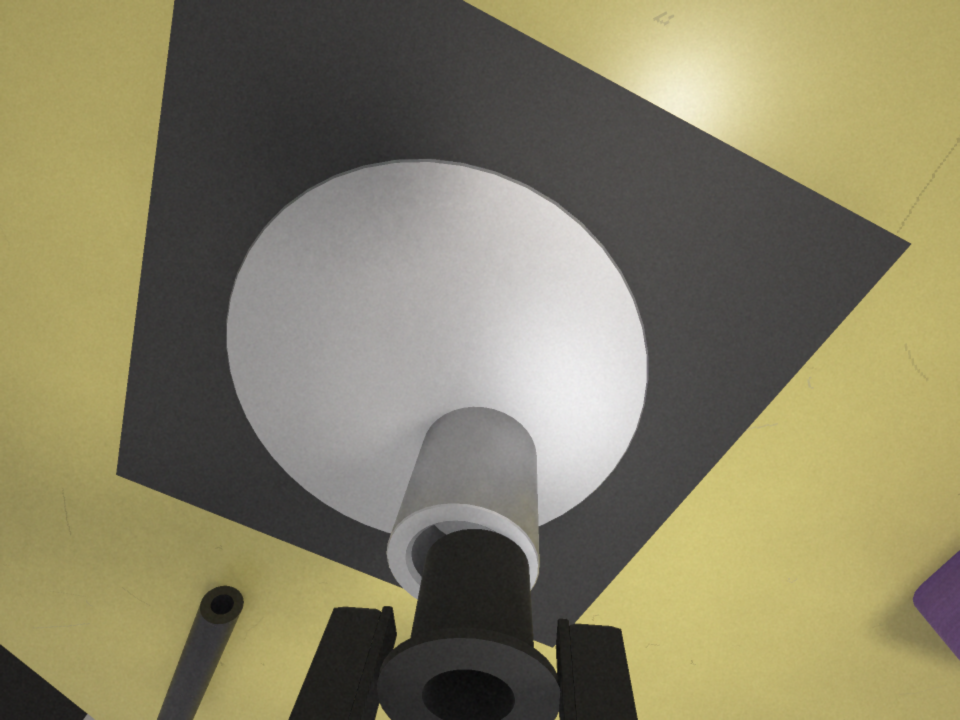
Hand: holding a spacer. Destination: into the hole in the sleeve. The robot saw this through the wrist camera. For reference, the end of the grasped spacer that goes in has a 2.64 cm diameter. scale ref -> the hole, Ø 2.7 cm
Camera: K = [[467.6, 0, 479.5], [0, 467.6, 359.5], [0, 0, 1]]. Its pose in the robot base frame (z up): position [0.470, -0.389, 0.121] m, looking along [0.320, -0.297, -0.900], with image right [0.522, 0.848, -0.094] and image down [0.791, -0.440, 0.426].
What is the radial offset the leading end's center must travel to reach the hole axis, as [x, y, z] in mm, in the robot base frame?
[-1.0, -4.2, 0.0]

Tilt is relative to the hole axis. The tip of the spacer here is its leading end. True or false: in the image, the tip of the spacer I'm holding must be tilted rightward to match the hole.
True

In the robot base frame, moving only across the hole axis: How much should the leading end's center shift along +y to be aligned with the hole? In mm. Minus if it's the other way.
-4

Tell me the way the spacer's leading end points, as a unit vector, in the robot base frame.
[-0.02, -0.04, -1.00]

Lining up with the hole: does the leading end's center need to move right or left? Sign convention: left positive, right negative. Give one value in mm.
+4

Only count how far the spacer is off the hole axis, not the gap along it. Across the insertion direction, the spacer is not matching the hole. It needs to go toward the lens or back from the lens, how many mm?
Back from the lens, 2 mm.

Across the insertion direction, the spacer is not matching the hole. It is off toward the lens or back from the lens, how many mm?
Toward the lens, 2 mm.

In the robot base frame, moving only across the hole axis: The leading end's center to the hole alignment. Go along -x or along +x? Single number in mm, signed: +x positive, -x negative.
-1

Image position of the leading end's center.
(476, 568)

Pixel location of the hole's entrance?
(461, 564)

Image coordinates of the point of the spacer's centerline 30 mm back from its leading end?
(468, 695)

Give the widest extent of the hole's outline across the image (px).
104 px

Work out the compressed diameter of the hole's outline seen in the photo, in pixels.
74 px

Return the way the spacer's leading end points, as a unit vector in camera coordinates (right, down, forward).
[0.05, -0.42, 0.91]

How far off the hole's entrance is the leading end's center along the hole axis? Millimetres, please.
2 mm

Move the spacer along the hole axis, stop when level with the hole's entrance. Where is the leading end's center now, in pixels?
(477, 561)

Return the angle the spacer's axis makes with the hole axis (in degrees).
2.7°
